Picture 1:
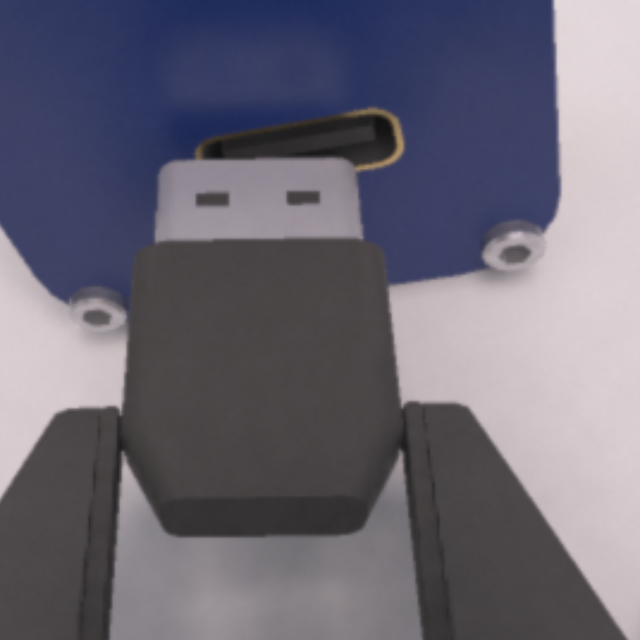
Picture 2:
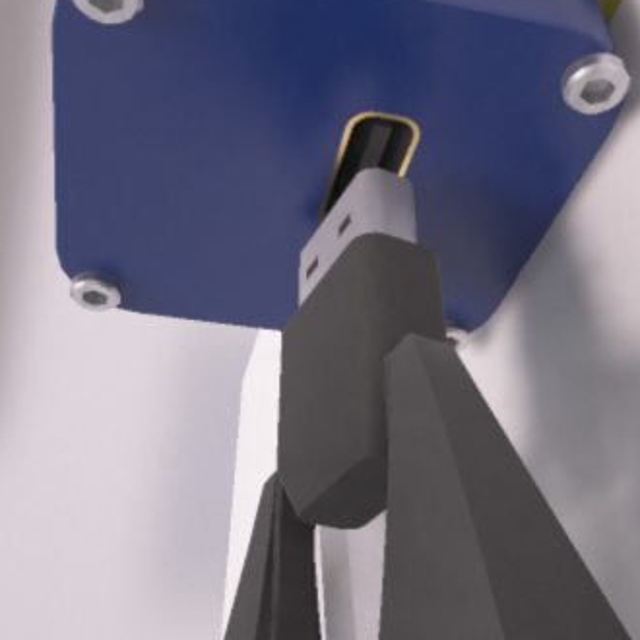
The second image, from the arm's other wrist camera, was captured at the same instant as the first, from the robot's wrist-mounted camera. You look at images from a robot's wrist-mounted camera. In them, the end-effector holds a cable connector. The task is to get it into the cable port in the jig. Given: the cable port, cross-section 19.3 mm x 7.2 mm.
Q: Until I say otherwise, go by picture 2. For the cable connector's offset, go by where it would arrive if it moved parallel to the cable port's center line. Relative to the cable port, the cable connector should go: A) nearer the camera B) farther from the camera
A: A

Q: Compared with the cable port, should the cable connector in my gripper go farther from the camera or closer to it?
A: It should go closer to the camera.

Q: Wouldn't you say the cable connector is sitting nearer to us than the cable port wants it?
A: No

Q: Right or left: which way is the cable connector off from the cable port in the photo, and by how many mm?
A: Left, 1.6 mm

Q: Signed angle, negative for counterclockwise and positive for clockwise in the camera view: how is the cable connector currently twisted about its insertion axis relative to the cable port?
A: 13°

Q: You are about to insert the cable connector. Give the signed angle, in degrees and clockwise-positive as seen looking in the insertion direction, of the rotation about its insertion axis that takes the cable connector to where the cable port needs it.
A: -13°
